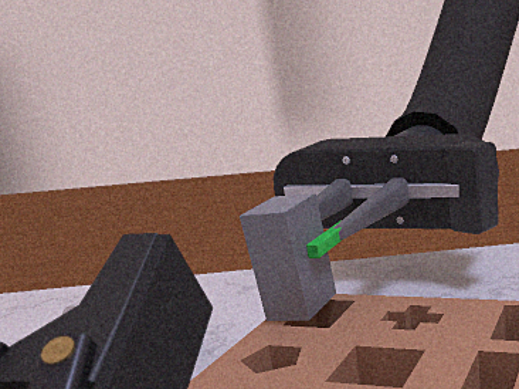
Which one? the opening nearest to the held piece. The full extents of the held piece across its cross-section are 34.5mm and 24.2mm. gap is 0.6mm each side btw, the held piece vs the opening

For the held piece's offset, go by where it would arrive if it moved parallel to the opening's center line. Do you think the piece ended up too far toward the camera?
No
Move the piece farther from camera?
No
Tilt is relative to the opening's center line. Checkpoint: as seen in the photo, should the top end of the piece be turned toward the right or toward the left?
right
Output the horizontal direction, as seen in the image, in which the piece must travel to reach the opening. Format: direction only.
right
